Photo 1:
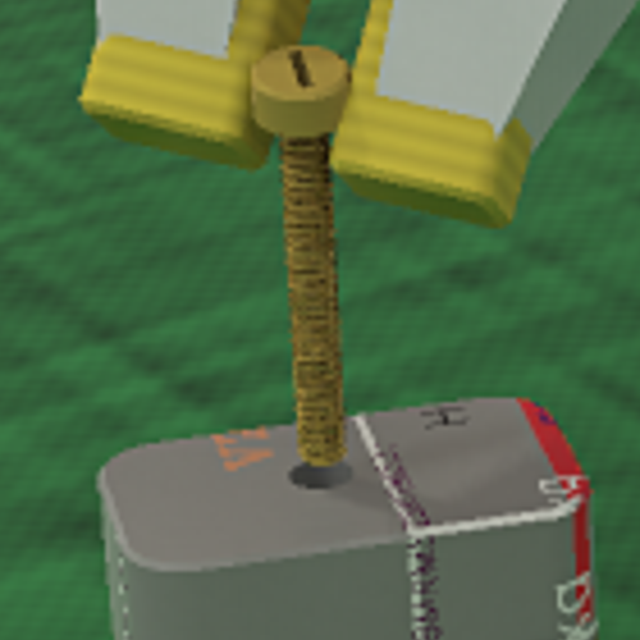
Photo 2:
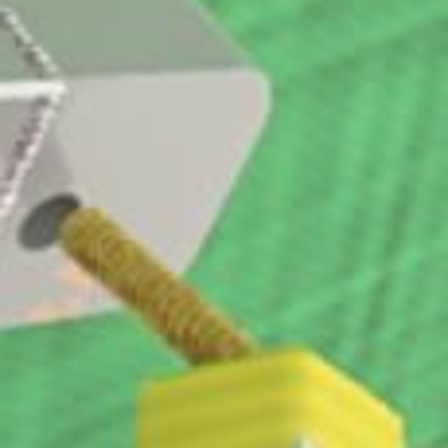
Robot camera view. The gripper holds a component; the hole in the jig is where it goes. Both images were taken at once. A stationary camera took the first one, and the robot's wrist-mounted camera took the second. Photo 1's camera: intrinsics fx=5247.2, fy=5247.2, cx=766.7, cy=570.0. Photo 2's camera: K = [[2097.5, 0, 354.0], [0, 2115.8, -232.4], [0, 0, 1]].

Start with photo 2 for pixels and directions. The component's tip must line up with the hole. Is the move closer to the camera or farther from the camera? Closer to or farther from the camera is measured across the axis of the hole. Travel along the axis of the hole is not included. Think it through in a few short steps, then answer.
Photo 2: tip at (79, 229), hole at (49, 222)
Photo 1: tip at (322, 453), hole at (321, 474)
Let g be the gap along the axis, d the offset away from photo 2's camera, and s the offset to the right in photo 2
s ≈ 1.0 mm
In photo 2 it looks 1.2 mm out along the axis: 0.83 g + 0.56 d = 1.2
In photo 1 it looks 0.1 mm across the axis (right is positive): -0.84 d - 0.54 s = 0.1
Solving: g = 2.0 mm, d = -0.8 mm
Answer: Farther
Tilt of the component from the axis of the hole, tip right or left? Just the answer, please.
Left
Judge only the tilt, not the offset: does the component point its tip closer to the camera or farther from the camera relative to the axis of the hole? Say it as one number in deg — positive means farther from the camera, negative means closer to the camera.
+7
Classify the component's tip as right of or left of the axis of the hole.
Right
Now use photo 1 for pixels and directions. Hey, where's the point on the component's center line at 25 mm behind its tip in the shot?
(302, 104)
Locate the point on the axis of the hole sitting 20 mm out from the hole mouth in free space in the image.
(299, 170)
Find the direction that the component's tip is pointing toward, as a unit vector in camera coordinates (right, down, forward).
[-0.01, 0.78, 0.62]
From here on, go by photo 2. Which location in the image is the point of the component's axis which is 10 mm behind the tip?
(198, 333)
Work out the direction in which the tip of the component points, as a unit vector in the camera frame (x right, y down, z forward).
[-0.67, -0.37, 0.64]
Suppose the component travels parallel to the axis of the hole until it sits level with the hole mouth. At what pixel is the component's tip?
(60, 203)
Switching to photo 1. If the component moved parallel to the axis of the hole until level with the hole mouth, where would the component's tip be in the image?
(324, 483)
